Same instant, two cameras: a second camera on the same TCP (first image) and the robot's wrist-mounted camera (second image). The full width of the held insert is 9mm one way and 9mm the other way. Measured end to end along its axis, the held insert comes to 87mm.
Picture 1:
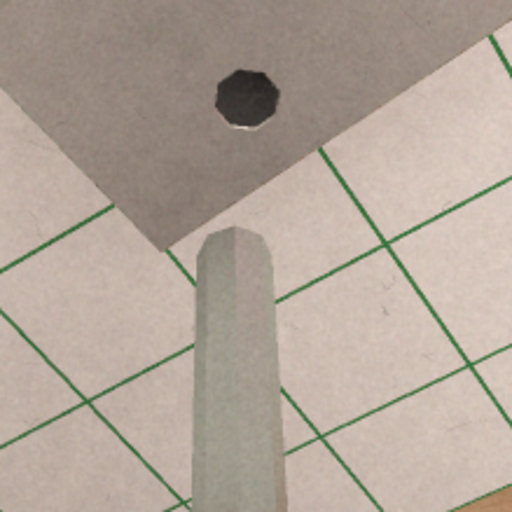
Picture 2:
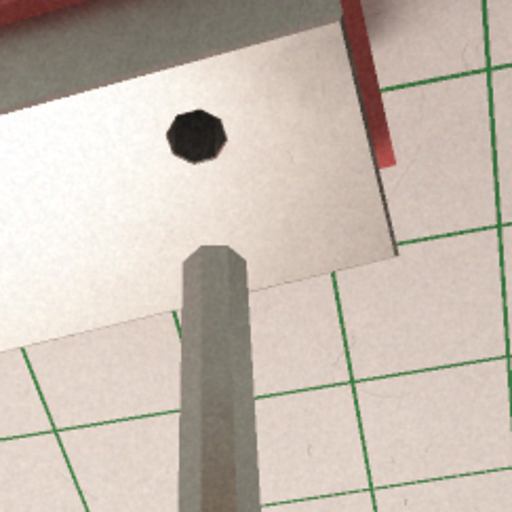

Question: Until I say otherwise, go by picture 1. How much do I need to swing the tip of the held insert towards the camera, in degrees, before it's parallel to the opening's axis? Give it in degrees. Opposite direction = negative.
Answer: -0.5
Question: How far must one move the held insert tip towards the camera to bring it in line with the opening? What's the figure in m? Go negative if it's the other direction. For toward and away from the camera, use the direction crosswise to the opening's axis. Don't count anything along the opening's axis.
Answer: +0.0014
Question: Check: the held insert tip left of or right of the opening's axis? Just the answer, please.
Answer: Left
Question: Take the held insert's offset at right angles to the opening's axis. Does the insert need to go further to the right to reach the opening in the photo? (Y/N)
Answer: Y
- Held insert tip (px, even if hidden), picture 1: (234, 255)
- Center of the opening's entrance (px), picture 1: (246, 100)
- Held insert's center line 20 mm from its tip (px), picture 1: (236, 352)
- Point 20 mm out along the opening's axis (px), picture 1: (249, 166)
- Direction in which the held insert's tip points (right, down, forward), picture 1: [-0.01, -0.61, 0.79]
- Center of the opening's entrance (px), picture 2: (196, 137)
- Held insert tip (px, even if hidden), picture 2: (214, 270)
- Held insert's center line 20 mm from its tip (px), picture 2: (216, 358)
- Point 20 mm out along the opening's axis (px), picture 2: (196, 199)
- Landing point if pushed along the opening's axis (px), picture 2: (212, 134)
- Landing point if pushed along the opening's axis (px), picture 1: (231, 108)
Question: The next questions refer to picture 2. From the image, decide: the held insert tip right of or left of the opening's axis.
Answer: Right
